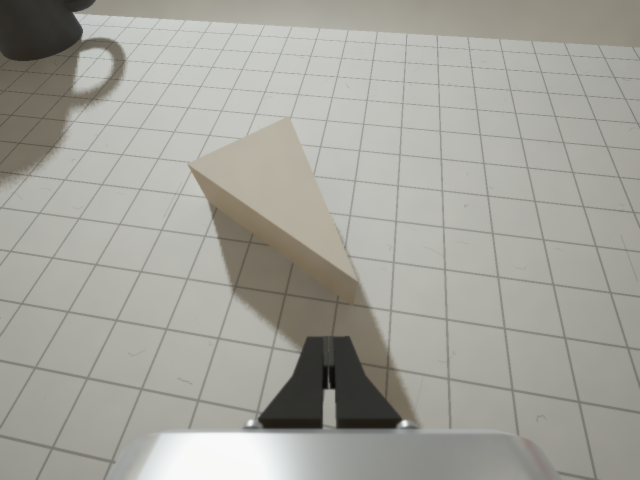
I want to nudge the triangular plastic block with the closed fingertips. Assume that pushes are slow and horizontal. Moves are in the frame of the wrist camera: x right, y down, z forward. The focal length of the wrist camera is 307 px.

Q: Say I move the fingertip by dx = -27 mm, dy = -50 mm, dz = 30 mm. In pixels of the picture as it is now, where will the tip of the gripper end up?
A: (271, 223)

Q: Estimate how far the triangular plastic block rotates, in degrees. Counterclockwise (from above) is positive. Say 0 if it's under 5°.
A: 13

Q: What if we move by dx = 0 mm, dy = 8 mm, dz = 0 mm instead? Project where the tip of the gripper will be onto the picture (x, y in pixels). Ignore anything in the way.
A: (328, 368)
